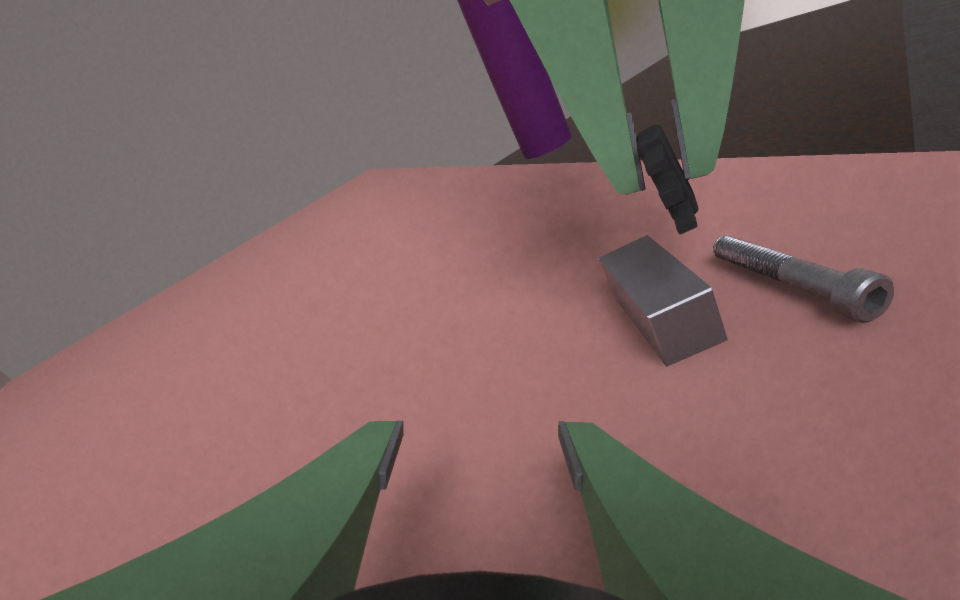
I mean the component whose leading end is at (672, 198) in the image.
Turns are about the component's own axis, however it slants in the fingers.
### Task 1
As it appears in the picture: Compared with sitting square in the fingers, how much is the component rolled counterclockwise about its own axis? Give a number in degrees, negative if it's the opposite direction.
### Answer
15

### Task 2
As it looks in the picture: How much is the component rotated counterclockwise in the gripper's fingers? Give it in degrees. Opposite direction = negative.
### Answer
15
